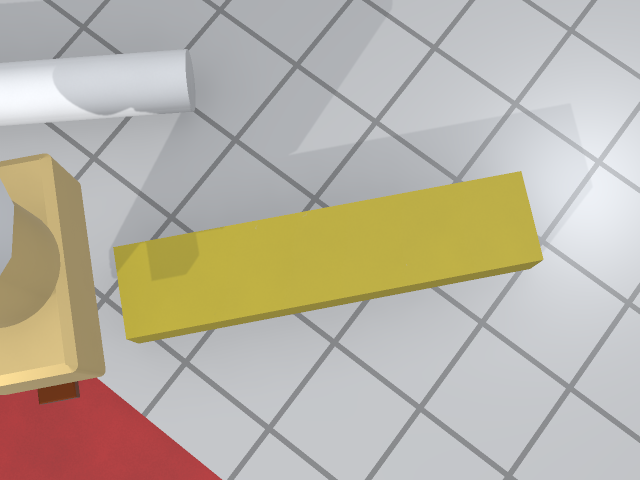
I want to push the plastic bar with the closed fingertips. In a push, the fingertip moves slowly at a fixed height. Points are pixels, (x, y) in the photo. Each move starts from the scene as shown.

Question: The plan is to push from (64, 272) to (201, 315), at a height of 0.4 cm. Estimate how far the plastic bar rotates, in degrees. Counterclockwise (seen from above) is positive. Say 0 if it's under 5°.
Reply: 7

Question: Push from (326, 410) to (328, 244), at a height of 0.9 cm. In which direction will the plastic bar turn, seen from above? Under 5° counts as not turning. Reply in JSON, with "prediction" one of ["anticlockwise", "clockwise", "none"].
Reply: {"prediction": "none"}

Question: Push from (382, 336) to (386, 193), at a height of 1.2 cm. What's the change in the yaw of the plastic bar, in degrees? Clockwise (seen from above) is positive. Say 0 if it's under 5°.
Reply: -31

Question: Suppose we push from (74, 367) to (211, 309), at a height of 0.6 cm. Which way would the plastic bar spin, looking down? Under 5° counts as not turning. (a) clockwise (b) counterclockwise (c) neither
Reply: c

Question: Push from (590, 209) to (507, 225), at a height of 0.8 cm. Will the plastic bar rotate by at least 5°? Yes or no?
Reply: No

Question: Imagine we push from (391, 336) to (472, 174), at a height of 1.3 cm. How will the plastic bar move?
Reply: It slides, and turns counterclockwise by about 25° (seen from above).

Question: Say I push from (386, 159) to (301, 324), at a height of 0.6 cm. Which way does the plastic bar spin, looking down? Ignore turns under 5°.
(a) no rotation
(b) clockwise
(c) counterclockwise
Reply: b

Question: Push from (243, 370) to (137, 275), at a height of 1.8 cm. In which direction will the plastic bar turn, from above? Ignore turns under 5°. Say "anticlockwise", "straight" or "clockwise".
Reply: clockwise

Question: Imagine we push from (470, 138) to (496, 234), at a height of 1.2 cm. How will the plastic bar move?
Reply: It slides, and turns clockwise by about 15° (seen from above).

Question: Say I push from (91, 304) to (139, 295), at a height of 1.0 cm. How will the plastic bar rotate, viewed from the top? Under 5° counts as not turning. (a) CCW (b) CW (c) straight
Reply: c
